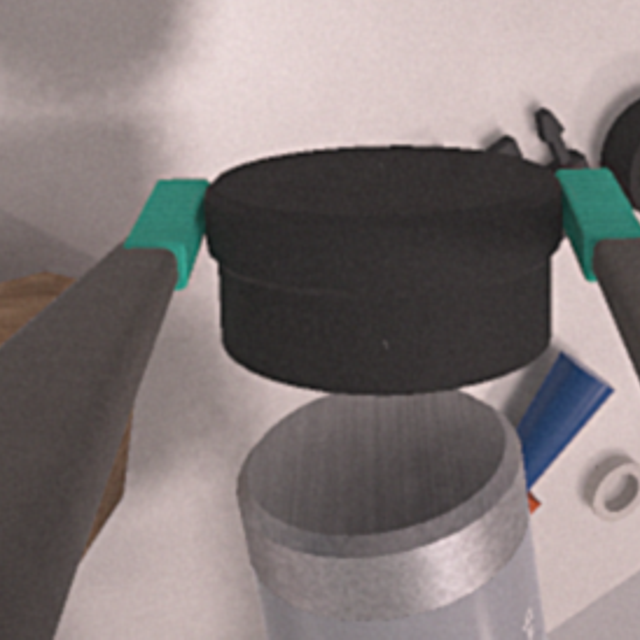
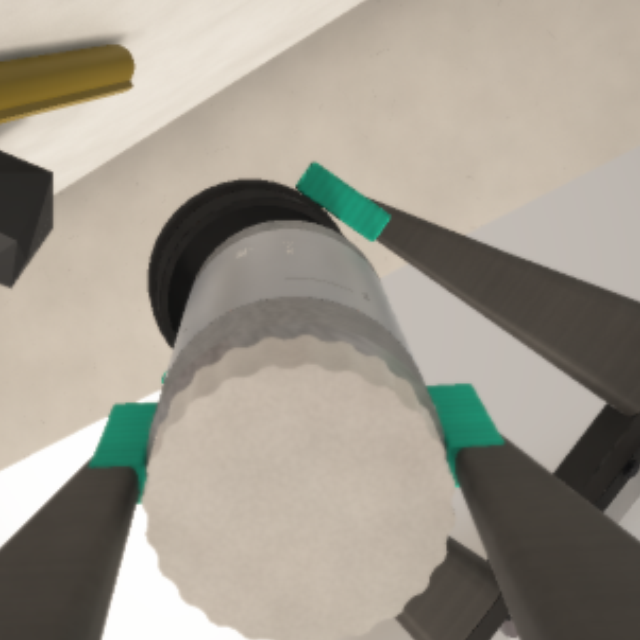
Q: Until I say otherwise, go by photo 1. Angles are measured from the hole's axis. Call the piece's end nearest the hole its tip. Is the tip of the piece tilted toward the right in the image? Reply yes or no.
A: no
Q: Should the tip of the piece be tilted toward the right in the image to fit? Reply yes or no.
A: yes
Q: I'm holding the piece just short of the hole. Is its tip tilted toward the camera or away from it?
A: Toward the camera.
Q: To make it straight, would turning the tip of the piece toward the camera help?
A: No
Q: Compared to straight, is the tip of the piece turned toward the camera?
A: Yes
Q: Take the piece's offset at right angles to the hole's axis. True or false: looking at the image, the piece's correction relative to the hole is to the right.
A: True
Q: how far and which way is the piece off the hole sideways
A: 2.0 mm left
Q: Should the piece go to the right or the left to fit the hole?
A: It should go to the right.
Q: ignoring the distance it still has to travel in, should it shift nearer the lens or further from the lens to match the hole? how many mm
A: further from the lens, 1.2 mm
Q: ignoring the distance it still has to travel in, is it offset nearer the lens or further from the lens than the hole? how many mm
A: nearer the lens, 1.2 mm
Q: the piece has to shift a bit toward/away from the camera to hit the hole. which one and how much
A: away, 1.2 mm
